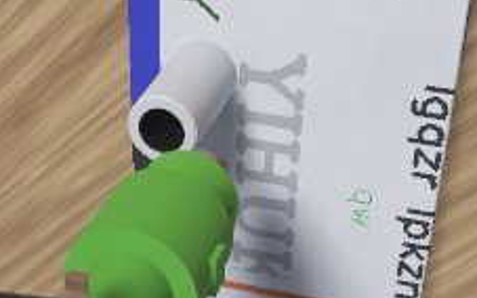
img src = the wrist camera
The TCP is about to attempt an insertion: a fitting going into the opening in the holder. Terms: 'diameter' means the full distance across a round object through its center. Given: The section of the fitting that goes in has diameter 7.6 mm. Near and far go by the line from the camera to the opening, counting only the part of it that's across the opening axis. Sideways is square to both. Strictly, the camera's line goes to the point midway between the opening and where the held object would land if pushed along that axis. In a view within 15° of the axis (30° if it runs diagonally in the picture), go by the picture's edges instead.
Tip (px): (207, 169)
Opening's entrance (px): (161, 131)
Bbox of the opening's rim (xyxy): [139, 109, 183, 152]
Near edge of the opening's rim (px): (172, 114)
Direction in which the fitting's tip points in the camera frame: [0.29, -0.62, 0.73]
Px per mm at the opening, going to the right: 6.0
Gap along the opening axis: 1.5 mm
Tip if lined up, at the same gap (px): (158, 135)
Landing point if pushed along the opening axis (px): (210, 165)
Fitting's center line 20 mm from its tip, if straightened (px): (168, 229)
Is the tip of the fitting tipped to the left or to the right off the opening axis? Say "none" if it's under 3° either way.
none
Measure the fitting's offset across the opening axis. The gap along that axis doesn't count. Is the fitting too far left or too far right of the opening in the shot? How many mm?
Right, 9.9 mm
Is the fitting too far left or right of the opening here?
right
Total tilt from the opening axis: 0°
